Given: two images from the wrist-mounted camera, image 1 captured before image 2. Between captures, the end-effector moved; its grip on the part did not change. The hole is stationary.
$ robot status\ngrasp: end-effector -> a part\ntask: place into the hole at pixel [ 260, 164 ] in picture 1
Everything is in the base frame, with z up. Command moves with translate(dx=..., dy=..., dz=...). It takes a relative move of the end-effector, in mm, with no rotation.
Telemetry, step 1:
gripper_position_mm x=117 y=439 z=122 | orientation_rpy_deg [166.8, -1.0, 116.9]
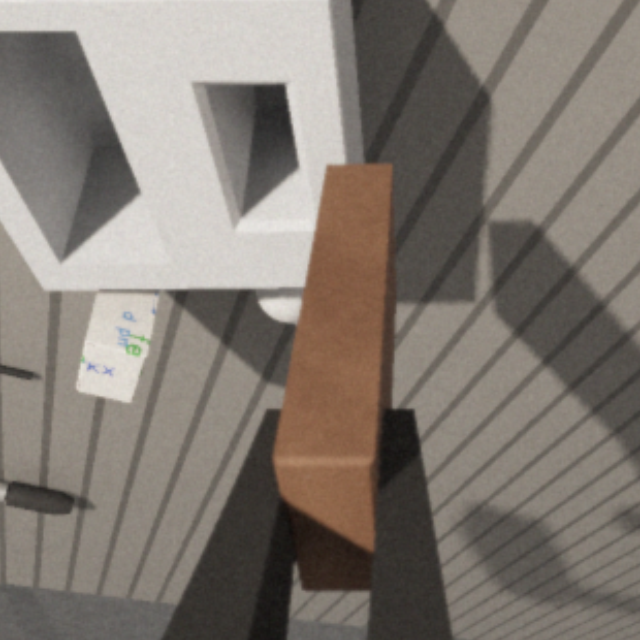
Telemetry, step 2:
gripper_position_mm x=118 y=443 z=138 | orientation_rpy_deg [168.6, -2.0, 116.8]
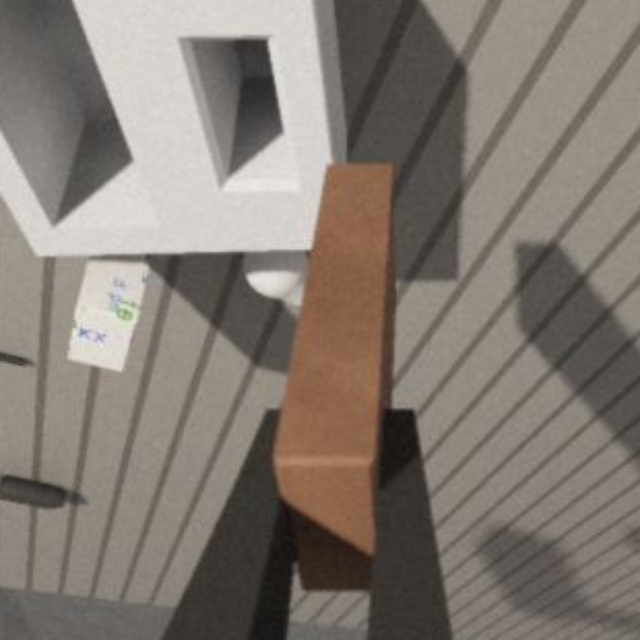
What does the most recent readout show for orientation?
[168.6, -2.0, 116.8]
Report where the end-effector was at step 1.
x=117 y=439 z=122
